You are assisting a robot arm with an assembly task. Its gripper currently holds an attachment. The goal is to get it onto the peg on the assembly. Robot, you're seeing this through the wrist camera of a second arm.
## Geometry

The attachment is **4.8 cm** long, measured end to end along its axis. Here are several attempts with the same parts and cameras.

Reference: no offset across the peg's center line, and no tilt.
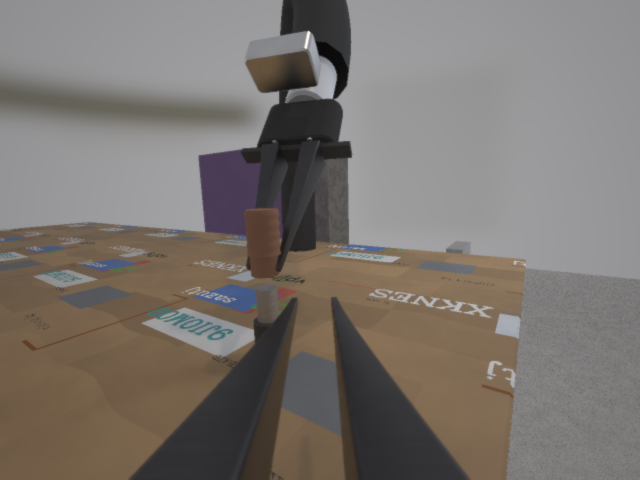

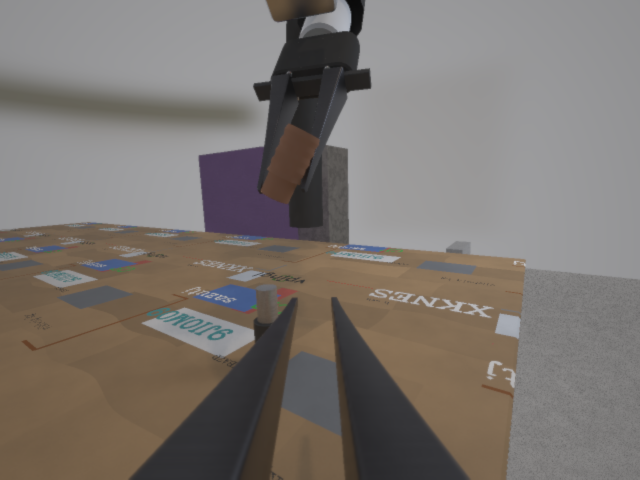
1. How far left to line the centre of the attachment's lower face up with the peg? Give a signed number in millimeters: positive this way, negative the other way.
9.6
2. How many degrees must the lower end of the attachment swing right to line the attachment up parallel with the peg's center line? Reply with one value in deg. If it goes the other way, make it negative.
27
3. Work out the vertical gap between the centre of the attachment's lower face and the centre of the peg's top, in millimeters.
67.0 mm

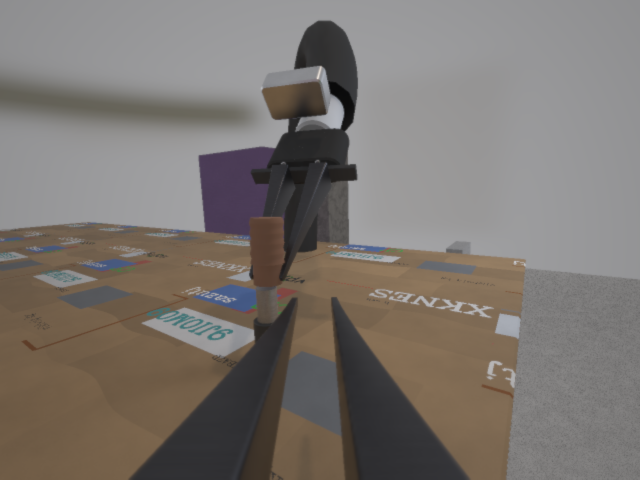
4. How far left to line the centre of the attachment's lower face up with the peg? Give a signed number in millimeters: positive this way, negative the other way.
1.6
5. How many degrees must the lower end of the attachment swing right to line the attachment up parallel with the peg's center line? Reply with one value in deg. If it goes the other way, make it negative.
2
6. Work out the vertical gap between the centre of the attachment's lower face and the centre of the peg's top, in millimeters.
4.1 mm

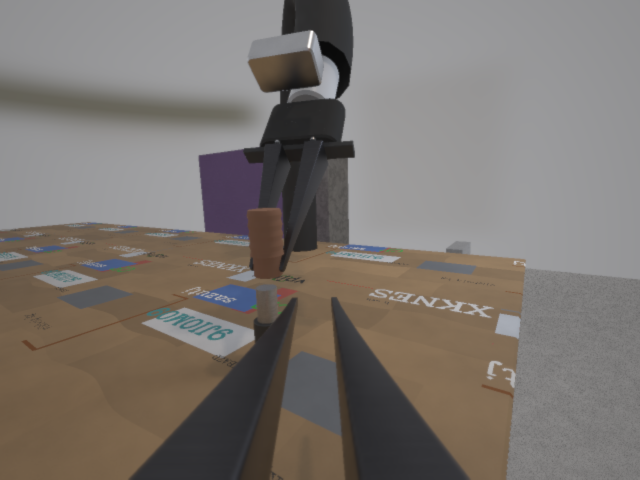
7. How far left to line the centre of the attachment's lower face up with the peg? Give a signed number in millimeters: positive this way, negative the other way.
2.3
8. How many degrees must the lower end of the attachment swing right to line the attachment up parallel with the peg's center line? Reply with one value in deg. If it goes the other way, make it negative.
-1
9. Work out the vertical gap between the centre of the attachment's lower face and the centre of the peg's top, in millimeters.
10.0 mm

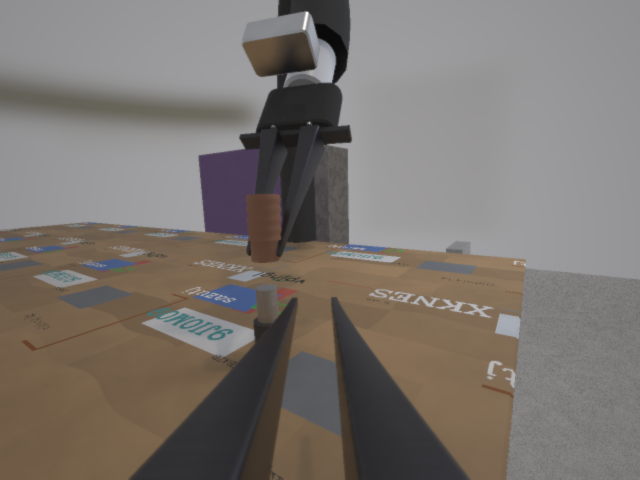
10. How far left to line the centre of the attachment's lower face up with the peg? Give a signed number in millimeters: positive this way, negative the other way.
0.8
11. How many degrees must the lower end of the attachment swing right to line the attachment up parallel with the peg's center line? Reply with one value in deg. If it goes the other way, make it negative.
1
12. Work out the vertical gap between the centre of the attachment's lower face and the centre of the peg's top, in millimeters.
20.4 mm

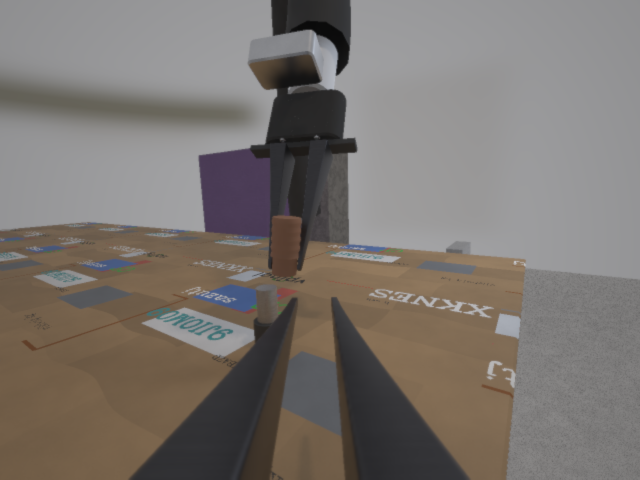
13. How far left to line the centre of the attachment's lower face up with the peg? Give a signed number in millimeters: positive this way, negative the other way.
14.9
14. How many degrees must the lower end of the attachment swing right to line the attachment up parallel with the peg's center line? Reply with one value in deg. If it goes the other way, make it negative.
5
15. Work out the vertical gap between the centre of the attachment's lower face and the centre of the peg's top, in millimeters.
1.1 mm

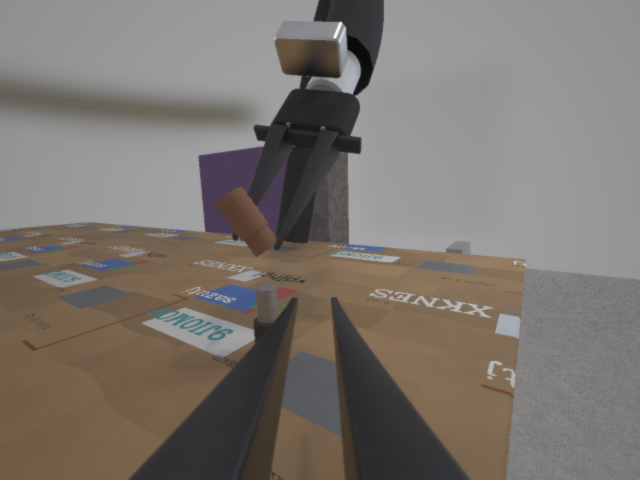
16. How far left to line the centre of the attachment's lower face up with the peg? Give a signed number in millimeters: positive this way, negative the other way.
2.8
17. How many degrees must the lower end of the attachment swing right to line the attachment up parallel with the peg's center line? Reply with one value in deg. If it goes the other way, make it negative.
-33
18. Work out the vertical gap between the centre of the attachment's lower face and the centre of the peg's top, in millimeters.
28.1 mm

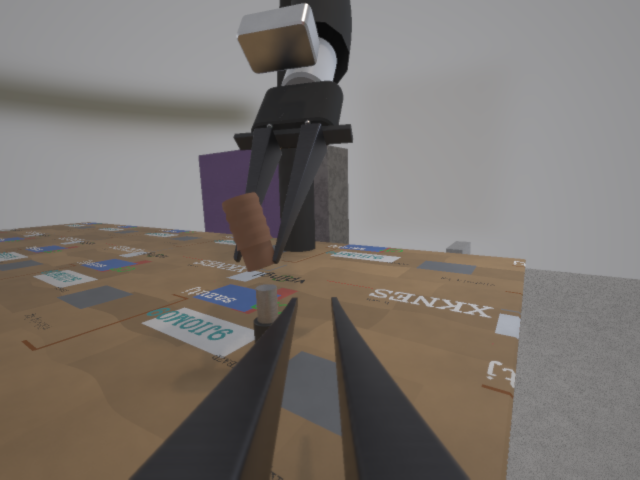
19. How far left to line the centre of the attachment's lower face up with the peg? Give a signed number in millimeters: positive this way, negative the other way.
-1.4
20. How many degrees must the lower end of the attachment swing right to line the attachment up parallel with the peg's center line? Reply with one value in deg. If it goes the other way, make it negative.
-15
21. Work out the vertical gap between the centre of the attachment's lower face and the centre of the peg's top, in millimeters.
21.0 mm
